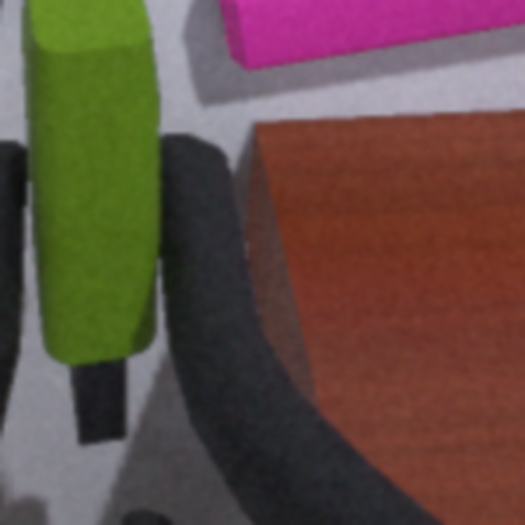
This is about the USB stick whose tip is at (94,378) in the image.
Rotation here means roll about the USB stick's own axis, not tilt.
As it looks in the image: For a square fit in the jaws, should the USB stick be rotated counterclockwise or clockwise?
Clockwise
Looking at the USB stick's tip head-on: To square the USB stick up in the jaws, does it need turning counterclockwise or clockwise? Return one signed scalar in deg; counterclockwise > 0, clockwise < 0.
+7
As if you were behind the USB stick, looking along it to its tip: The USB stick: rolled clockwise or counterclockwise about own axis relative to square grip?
Counterclockwise
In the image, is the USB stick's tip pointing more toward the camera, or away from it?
Away
